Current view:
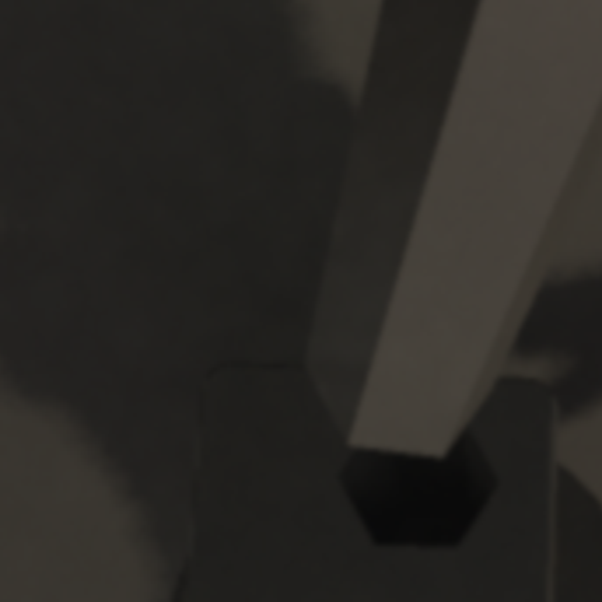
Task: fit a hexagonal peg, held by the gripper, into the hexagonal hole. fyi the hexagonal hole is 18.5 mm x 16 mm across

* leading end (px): x=399, y=378
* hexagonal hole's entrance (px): x=419, y=479
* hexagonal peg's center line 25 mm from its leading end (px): x=447, y=237
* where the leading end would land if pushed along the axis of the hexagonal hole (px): x=419, y=479
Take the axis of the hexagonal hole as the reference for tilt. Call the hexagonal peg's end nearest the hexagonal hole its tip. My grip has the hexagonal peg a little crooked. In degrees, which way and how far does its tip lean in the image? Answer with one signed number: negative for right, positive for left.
14°
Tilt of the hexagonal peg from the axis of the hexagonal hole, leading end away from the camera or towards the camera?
towards
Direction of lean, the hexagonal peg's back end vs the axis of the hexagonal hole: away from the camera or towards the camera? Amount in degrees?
3 degrees away
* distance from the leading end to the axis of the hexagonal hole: 0.0 mm
